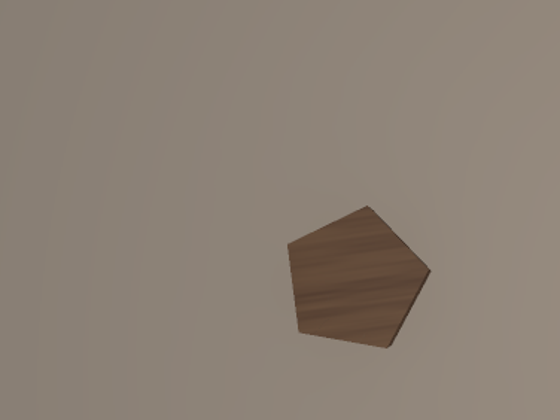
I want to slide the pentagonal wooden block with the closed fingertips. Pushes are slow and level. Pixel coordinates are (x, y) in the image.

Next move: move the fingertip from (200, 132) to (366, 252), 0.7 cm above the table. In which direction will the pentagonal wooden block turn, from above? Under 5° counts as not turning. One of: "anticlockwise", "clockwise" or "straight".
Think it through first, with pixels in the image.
In the image, it goes mostly right.
The center of mass is at (357, 280).
The push's line passes above the center of mass.
Pushing right, above the center of mass, turns it clockwise.
Answer: clockwise
